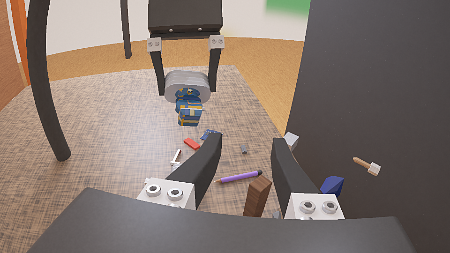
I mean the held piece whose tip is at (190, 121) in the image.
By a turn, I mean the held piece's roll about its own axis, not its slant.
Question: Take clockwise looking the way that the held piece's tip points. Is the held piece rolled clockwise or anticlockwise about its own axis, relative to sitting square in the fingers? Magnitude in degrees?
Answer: Anticlockwise, 10°
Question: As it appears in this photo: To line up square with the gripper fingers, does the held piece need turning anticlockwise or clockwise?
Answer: Anticlockwise
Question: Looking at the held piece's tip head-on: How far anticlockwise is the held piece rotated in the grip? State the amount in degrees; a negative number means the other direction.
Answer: -10
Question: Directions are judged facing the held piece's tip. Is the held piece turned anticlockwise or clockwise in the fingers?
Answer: Clockwise
